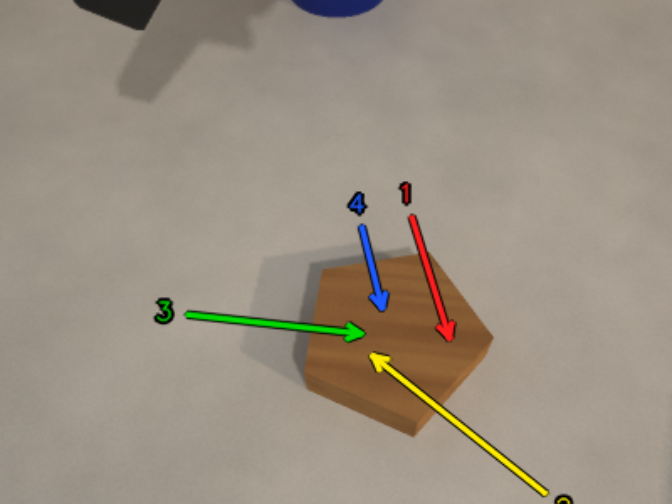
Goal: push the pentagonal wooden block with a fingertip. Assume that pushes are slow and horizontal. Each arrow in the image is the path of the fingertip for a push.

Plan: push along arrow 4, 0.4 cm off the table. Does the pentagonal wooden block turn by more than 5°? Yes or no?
No
